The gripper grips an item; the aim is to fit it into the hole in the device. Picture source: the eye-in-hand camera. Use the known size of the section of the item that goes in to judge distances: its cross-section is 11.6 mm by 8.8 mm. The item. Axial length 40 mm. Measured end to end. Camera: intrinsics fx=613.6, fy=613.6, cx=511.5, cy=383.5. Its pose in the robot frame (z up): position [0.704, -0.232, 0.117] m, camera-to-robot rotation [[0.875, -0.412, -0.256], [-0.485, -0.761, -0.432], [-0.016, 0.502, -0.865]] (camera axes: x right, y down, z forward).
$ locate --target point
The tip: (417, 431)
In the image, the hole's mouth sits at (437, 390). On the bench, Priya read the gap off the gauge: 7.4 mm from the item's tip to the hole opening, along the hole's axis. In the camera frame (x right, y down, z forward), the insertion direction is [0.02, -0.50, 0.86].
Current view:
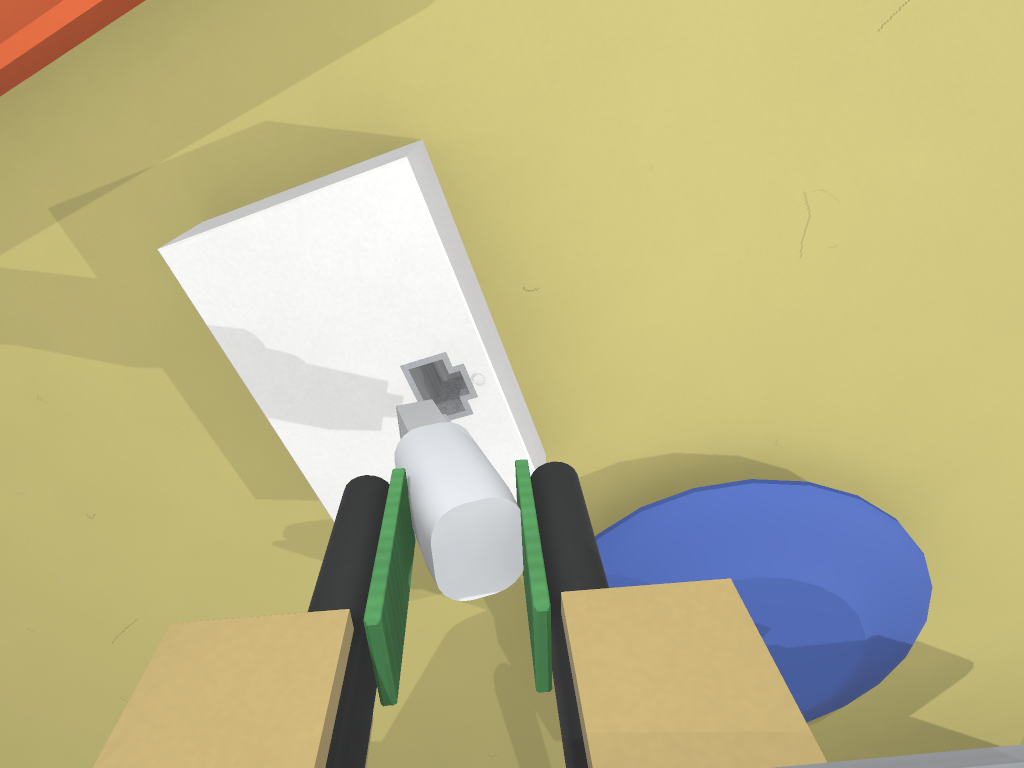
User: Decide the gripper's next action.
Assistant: Swing the item's tail end 16° left and 17° away from the camera, pivoting on its tip. Turn it 17° counterclockwise, as seen from its tail end. Shift the item 1.7 mm right and 5.0 mm toward the camera. Then push it straight in.
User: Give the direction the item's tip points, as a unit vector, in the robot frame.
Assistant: [-0.40, 0.00, -0.92]
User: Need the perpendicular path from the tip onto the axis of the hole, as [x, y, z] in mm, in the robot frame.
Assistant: [4.7, 2.4, 0.0]
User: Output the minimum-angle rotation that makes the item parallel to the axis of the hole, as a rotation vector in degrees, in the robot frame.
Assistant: [0, -23, 0]
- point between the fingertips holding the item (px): (463, 500)
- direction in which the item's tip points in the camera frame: [-0.33, -0.30, 0.90]
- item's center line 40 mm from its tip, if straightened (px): (370, 611)
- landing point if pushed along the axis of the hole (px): (423, 409)
